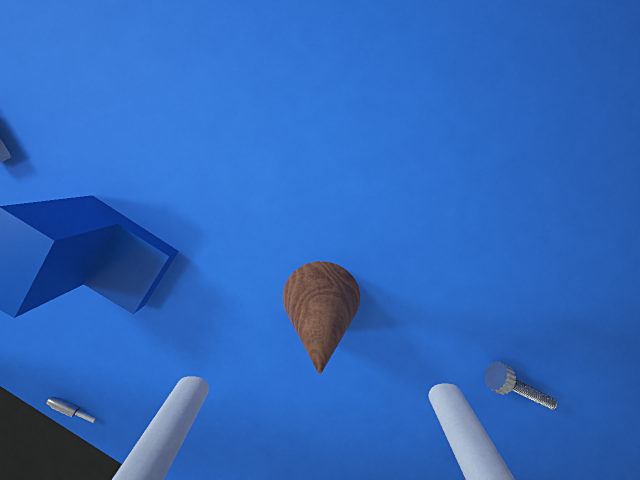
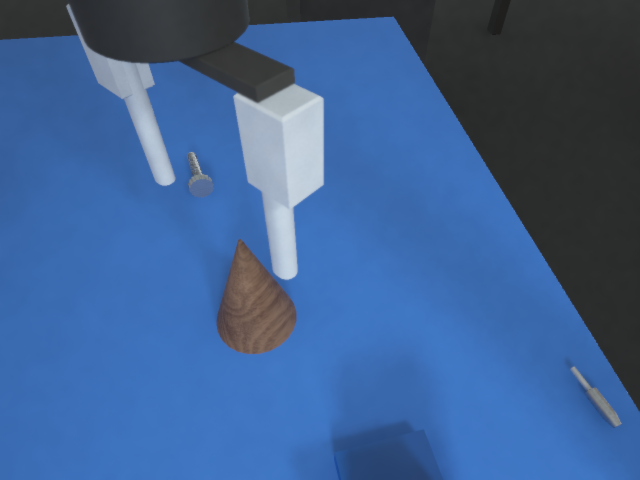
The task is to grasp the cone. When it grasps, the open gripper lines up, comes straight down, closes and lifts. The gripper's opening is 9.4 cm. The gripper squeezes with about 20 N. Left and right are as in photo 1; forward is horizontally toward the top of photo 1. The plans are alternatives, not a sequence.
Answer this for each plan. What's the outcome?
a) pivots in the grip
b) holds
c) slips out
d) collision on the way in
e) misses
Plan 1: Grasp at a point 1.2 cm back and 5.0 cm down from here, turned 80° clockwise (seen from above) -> b
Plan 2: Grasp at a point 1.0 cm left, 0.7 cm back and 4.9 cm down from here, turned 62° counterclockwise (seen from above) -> c
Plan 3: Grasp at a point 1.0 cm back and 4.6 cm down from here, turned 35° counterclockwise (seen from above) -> b
